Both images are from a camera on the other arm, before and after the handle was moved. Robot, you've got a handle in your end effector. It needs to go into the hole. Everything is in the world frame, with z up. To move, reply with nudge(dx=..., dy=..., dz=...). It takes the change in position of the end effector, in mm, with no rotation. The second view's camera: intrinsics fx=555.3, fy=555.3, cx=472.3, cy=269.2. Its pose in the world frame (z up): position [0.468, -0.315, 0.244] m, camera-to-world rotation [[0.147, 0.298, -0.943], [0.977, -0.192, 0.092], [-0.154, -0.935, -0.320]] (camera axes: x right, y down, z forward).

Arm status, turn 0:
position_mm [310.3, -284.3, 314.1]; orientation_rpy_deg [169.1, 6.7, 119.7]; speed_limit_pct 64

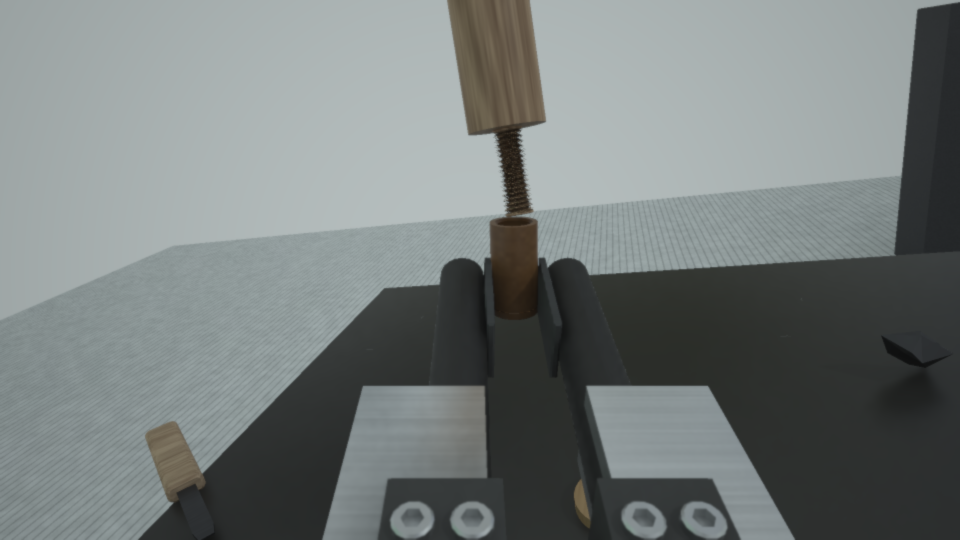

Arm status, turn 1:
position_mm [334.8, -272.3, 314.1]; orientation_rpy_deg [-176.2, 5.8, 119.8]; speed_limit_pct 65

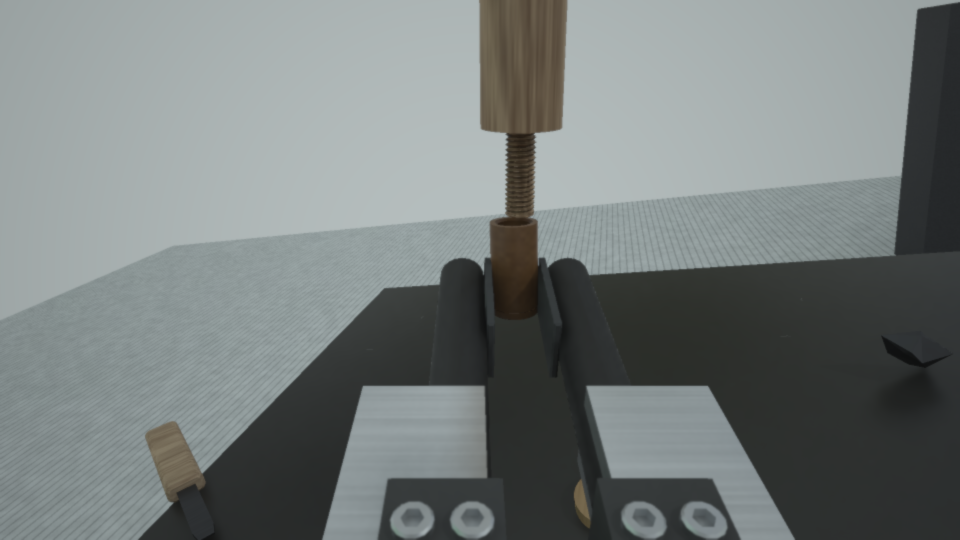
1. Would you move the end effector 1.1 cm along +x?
nudge(dx=11.0, dy=0.0, dz=0.0)
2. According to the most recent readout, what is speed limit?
65%
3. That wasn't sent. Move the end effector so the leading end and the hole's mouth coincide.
nudge(dx=0.9, dy=-2.1, dz=-1.5)
